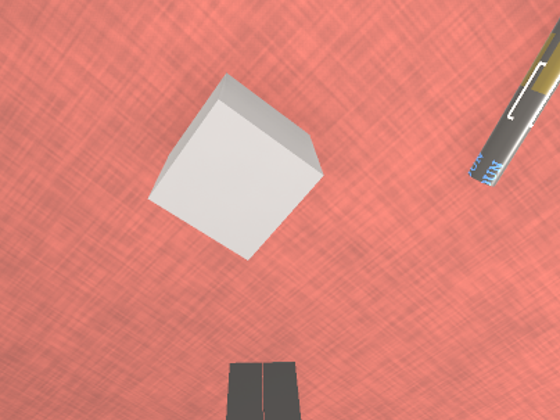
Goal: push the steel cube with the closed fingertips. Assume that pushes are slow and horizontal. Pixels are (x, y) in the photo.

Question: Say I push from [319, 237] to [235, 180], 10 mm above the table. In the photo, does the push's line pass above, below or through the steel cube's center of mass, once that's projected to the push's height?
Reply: Below it

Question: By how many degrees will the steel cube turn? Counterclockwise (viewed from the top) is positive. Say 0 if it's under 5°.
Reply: -43
